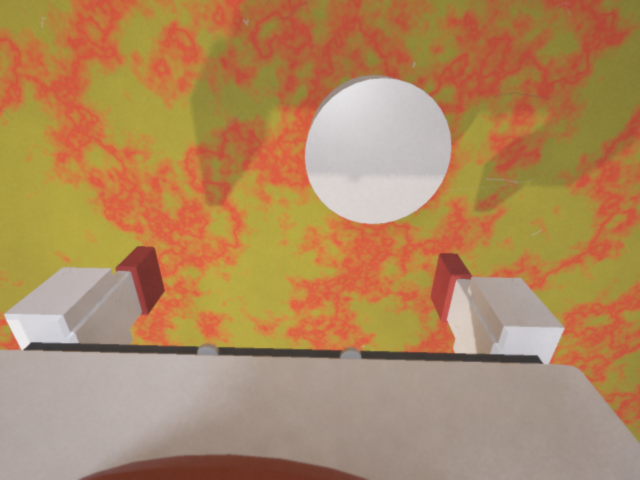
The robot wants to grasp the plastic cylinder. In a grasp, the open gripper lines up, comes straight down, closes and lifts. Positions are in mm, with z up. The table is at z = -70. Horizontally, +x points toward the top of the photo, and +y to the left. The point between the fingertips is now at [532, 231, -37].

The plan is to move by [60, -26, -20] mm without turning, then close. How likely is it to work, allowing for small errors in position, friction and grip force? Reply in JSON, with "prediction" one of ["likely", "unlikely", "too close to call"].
{"prediction": "too close to call"}
